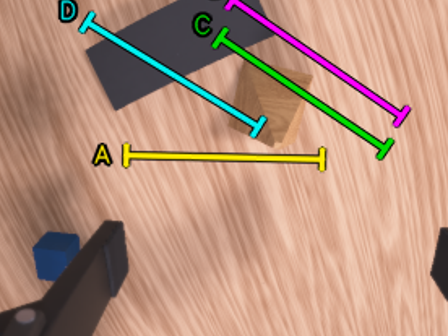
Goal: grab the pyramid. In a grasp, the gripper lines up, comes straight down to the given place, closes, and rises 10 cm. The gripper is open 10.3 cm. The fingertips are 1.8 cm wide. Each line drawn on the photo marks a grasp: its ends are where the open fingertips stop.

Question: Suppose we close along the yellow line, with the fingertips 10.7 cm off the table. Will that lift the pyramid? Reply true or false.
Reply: false
